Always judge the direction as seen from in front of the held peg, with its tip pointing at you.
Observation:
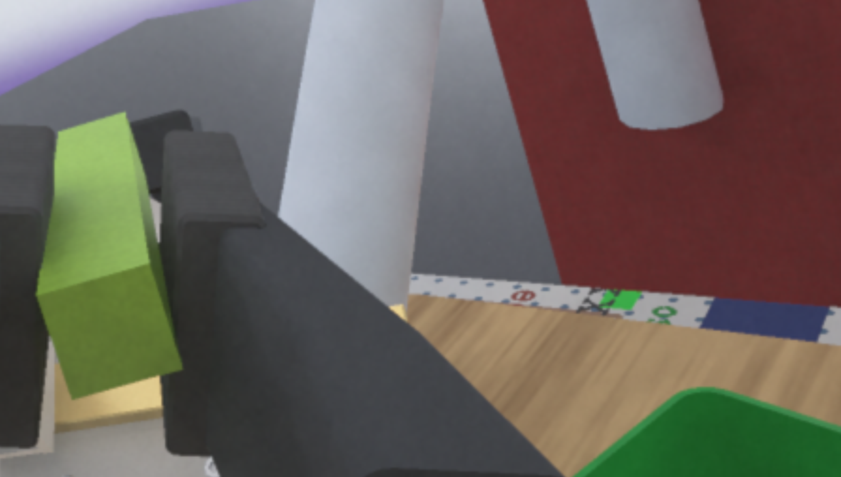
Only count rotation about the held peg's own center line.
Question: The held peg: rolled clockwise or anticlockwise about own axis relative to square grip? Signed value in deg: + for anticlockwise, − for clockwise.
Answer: -19
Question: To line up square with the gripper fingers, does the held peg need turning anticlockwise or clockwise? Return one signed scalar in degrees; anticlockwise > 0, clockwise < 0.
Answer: 19
